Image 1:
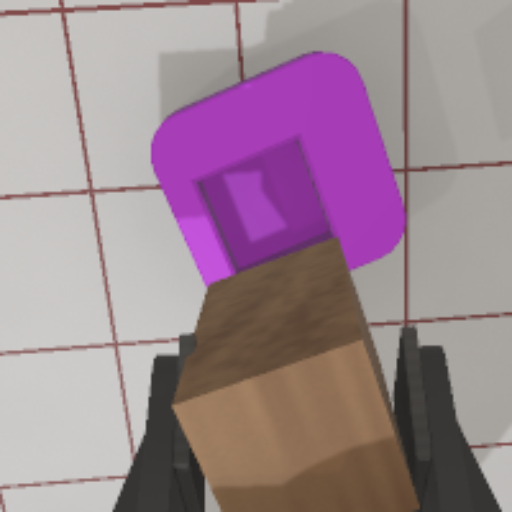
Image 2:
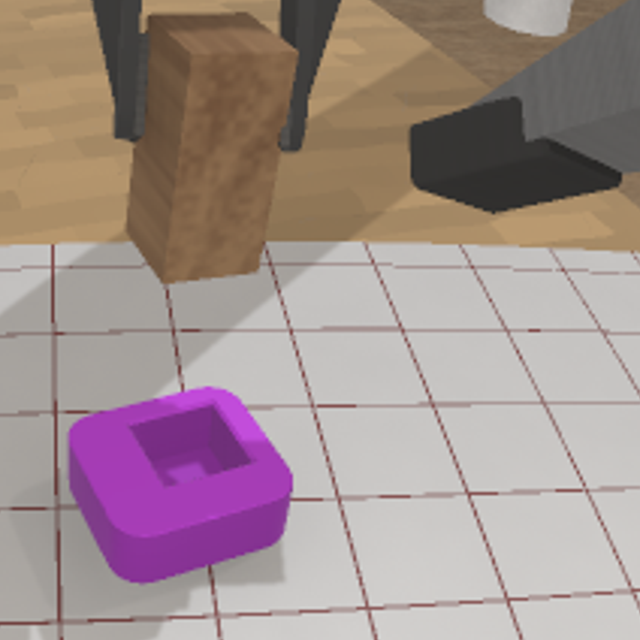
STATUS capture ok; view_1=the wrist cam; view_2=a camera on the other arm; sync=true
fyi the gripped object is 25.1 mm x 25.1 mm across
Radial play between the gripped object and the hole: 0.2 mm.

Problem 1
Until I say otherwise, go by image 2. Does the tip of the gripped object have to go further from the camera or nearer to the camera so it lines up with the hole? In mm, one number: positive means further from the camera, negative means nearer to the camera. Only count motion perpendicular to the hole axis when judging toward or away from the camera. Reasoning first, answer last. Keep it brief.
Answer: Tip at (190, 251), hole at (190, 441)
Gap along the axis ≈ 53.7 mm
Pushed straight in, it lands at (179, 414)
Its miss has a component of 26.2 px further from the camera
Scale that way ≈ 2.44 px/mm
Offset = 26.2 / 2.44 = 10.7 mm
So: -10.7

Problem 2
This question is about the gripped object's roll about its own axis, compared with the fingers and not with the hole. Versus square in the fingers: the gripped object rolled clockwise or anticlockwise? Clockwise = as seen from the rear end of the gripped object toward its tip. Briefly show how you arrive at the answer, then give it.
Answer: Across its tip, its midline runs from (143, 256) to (236, 246)
Square in the fingers, that would run from (139, 248) to (240, 254)
So it's rolled about 18° anticlockwise
So: Anticlockwise

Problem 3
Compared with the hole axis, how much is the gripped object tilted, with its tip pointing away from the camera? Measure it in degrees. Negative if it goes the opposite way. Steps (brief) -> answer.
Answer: If it were straight, the gripped object would be seen about 58° from end-on
It's seen about 59° from end-on
Its rear end leans 59 - 58 = 1° further from the camera, so its tip points nearer to the camera
So: -1

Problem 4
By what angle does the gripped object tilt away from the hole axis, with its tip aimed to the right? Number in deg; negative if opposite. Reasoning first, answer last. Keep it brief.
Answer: Tip at (190, 251)
50 mm back along its center line: (217, 63)
If it were straight, that would be at (202, 64)
The difference has a component of 15.0 px to the right
At about 4.53 px/mm, that's 15.0 / 4.53 = 3.3 mm
Its rear end leans asin(3.3 / 50) = 4° that way, so its tip points to the left
So: -4

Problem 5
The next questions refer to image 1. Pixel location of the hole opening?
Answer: (268, 214)

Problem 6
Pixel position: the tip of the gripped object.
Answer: (296, 323)

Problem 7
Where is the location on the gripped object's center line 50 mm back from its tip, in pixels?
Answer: (299, 434)

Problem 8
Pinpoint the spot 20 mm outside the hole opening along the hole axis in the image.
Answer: (272, 229)

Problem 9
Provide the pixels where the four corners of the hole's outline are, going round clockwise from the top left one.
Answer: (196, 182), (298, 139), (337, 243), (240, 284)

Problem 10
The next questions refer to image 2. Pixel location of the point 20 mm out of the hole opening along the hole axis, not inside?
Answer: (195, 384)

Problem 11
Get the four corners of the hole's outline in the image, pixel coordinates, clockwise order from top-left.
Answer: (128, 423), (212, 401), (253, 460), (165, 484)

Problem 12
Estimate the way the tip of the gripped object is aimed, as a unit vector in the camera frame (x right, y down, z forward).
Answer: [-0.09, 0.71, 0.70]

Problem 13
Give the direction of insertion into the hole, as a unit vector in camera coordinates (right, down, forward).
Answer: [-0.02, 0.70, 0.72]

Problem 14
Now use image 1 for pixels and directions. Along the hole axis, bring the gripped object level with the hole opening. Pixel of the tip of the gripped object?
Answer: (279, 260)

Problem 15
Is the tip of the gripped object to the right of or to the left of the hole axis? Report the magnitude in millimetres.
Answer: Right, 2.4 mm
